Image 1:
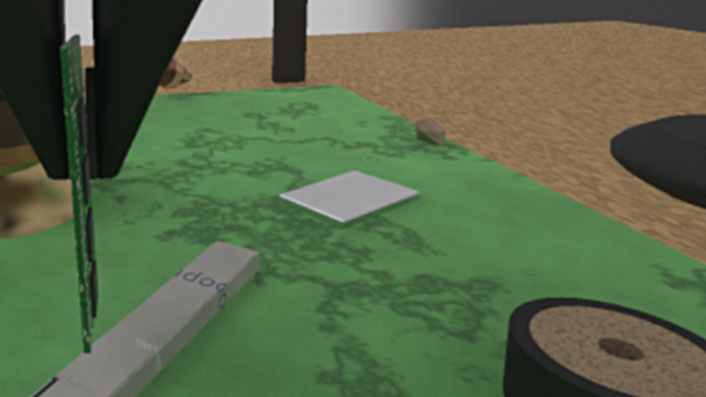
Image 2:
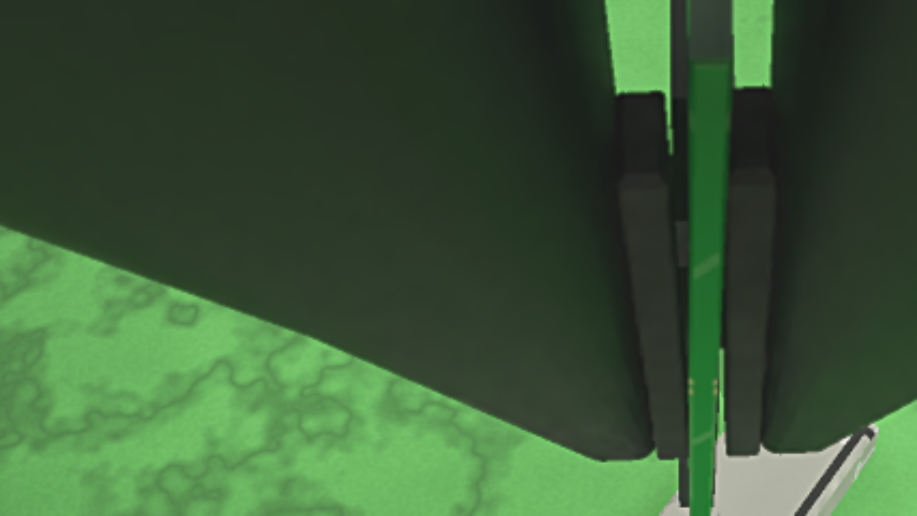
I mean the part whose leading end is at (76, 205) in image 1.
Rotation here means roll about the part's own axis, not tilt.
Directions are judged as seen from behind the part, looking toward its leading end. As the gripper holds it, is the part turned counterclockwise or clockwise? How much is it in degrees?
clockwise, 2°
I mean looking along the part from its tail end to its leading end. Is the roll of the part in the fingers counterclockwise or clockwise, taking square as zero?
clockwise
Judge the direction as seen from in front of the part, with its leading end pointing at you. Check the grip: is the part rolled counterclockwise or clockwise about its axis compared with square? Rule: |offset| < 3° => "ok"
ok
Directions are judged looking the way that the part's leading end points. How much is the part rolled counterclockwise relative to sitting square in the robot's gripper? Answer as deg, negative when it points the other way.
-2
